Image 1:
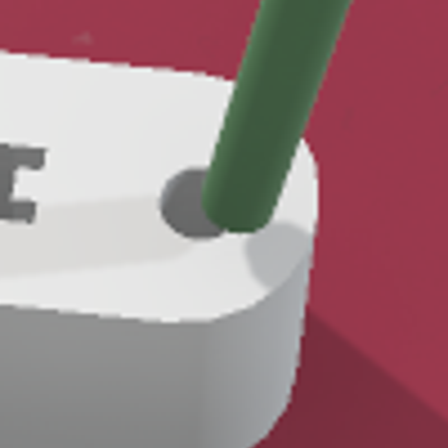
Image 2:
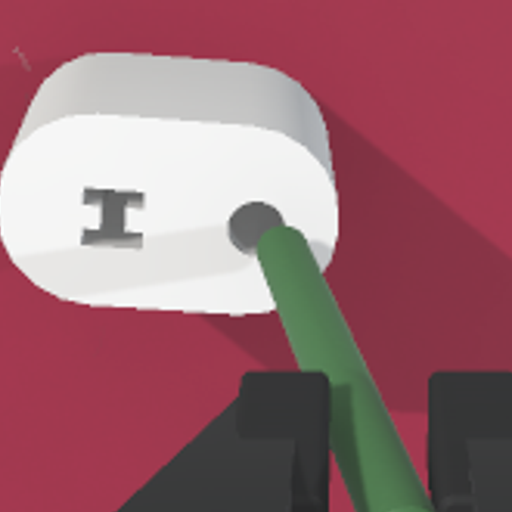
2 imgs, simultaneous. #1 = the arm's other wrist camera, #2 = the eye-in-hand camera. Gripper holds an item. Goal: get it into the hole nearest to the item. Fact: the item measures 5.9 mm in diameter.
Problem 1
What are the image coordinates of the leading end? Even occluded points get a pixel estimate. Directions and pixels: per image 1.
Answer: (236, 205)
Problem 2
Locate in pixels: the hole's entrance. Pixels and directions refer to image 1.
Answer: (200, 203)
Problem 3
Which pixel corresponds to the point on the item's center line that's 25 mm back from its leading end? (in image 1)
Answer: (296, 28)
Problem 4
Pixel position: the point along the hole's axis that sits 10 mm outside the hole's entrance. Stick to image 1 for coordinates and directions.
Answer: (204, 136)
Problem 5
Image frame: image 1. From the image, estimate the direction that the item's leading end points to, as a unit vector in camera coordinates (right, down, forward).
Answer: [-0.19, 0.58, 0.79]
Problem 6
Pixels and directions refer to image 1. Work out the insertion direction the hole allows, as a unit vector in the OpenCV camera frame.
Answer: [-0.07, 0.59, 0.80]
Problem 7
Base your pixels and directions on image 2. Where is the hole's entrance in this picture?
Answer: (256, 229)
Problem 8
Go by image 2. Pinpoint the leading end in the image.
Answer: (281, 247)
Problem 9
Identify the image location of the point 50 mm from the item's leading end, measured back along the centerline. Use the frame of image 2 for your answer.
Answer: (366, 446)
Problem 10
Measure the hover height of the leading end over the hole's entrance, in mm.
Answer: 2.3 mm
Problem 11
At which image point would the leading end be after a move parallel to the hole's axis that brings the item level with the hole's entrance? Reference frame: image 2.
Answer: (280, 240)
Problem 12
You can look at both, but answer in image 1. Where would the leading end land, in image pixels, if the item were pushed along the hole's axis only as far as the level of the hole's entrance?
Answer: (235, 220)
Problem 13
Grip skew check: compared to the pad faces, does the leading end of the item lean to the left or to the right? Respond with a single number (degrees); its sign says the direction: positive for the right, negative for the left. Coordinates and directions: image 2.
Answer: -11
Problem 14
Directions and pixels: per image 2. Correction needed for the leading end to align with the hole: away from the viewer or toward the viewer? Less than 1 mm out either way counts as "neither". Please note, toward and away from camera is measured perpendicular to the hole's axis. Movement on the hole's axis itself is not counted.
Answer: Toward
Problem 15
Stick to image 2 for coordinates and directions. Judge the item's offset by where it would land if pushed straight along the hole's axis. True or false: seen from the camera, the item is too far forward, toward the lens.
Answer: False
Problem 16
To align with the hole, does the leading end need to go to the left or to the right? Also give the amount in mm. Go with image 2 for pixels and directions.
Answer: Left, 2.7 mm
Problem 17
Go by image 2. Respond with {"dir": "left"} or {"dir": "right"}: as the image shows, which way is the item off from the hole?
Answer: {"dir": "right"}
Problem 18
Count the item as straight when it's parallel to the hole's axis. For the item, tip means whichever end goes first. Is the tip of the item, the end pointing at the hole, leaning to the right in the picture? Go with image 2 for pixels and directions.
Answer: No
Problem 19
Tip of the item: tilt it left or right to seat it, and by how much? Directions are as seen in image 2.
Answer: Right by 7°
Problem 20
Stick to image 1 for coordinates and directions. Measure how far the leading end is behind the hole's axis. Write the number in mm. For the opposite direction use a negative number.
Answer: -1.3
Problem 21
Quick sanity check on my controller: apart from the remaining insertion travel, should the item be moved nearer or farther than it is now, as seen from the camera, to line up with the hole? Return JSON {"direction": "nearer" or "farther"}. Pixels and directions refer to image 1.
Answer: {"direction": "farther"}
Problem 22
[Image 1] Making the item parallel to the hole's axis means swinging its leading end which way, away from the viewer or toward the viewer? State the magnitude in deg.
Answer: 0°
